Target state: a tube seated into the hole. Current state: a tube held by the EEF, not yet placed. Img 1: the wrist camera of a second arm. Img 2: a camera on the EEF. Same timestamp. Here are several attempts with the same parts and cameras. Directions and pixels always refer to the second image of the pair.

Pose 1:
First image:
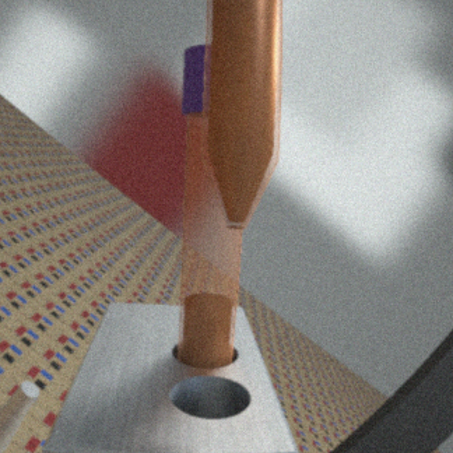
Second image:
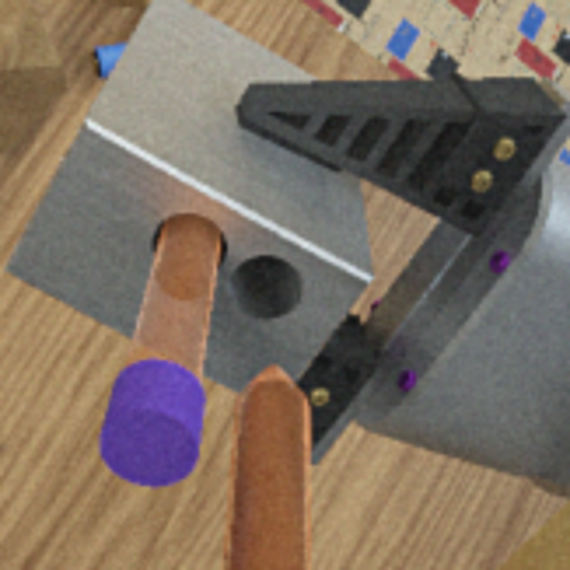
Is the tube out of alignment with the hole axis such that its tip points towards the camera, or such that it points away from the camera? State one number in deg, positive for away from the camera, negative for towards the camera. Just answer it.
0
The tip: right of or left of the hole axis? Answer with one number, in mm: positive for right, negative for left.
1.7
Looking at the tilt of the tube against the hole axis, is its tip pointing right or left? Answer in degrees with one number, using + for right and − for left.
0
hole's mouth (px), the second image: x=266, y=287

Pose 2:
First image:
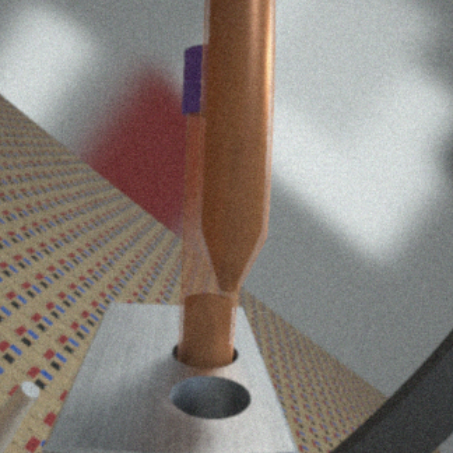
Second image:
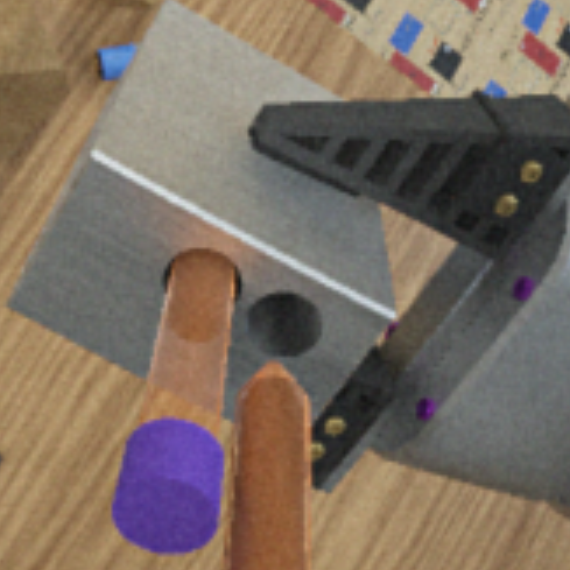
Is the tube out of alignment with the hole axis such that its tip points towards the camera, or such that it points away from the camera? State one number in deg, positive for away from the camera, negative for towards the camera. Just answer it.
0
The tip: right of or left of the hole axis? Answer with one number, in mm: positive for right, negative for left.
-1.3
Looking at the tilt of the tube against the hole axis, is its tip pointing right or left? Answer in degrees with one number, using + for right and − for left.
0
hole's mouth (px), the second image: x=283, y=325

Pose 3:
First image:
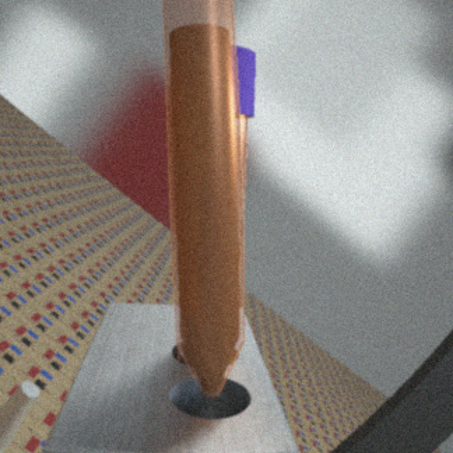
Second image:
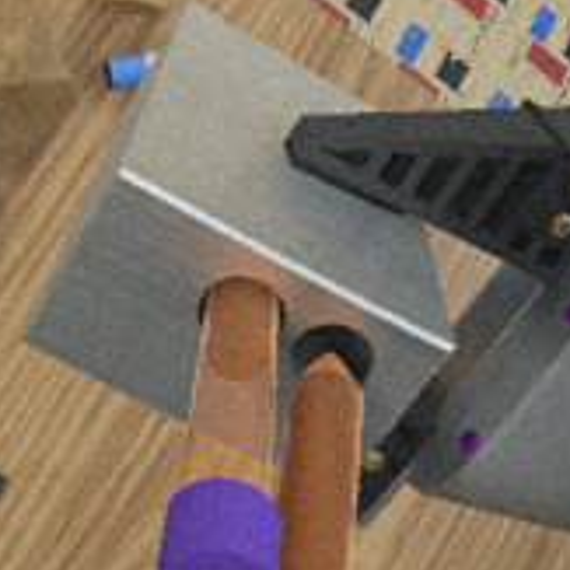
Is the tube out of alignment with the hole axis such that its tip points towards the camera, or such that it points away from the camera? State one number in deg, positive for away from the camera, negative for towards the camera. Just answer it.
-2
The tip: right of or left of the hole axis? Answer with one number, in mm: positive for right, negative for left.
-0.2
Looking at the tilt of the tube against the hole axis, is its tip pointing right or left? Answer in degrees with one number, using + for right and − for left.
5
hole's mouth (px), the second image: x=331, y=360

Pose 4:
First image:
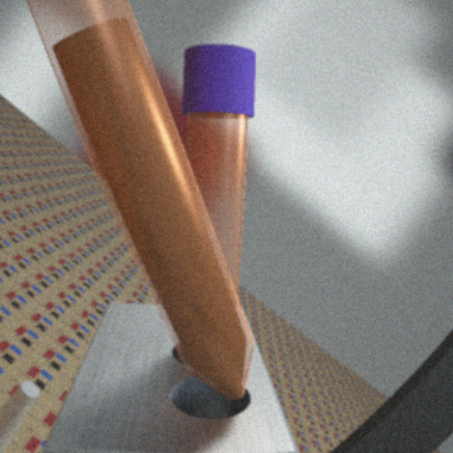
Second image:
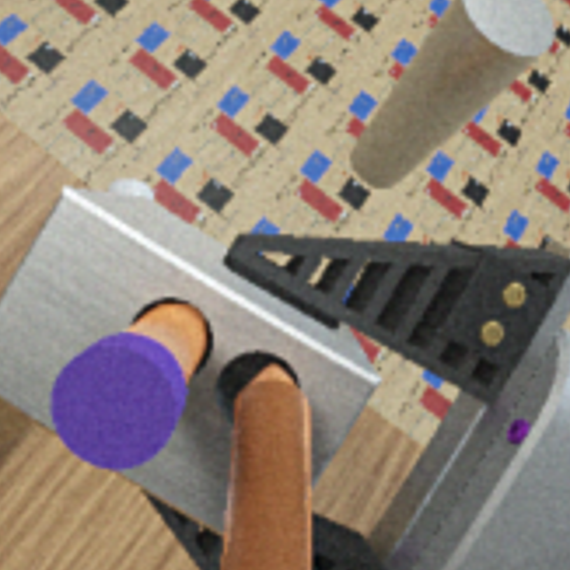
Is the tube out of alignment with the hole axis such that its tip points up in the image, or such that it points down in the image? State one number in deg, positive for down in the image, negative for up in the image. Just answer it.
-26
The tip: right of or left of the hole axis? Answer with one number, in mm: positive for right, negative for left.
2.2
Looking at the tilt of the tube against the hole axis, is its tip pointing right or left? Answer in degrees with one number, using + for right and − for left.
1
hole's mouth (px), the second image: x=257, y=392

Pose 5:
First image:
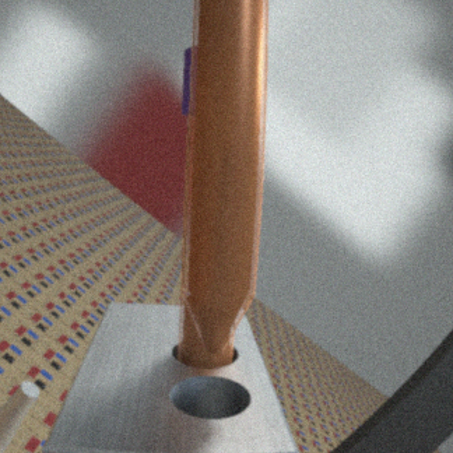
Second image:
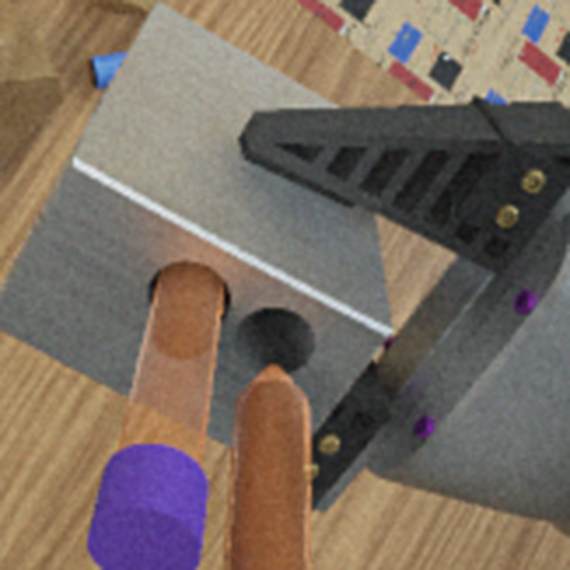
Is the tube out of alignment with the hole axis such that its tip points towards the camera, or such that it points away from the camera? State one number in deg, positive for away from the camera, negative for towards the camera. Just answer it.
0
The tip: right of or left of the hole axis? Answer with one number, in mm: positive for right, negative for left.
0.0
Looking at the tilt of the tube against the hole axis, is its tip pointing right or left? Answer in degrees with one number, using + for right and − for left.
0
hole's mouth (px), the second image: x=274, y=342
